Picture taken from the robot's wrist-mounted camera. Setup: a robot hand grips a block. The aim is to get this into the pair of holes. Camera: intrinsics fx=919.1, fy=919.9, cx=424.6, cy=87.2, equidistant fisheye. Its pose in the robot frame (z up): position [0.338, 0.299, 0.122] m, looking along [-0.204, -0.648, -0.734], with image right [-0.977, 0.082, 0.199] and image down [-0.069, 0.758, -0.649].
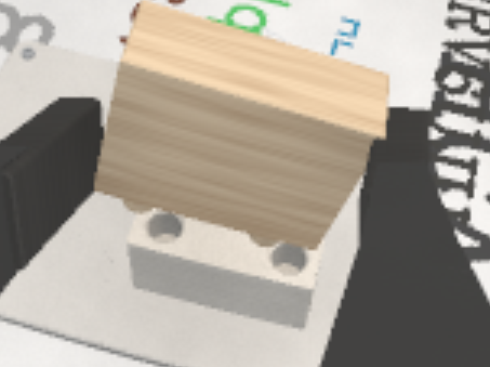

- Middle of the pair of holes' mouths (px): (226, 240)
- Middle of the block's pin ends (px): (201, 217)
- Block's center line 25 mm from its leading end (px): (227, 150)
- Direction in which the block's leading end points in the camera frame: [-0.39, 0.61, 0.69]
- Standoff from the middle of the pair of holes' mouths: 4.0 mm
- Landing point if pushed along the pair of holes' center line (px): (201, 227)
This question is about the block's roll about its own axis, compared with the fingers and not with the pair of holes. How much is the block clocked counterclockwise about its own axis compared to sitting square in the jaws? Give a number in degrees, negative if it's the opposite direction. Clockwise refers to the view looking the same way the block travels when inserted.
0
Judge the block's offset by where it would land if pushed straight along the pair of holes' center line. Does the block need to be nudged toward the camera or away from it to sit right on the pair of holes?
Toward it
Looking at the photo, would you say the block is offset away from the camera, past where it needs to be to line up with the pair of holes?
Yes
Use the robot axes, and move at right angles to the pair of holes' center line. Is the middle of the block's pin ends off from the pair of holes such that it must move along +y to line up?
Yes
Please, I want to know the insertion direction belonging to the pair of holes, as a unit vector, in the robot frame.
[0.00, 0.00, -1.00]
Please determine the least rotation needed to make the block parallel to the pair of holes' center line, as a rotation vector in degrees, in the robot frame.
[1, 11, 0]
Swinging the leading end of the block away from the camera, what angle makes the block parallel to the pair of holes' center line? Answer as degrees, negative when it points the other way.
-1
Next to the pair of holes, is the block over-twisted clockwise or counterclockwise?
counterclockwise
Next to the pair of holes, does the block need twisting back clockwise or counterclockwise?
clockwise
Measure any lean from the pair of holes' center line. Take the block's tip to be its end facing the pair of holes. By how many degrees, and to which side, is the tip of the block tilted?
11° to the left
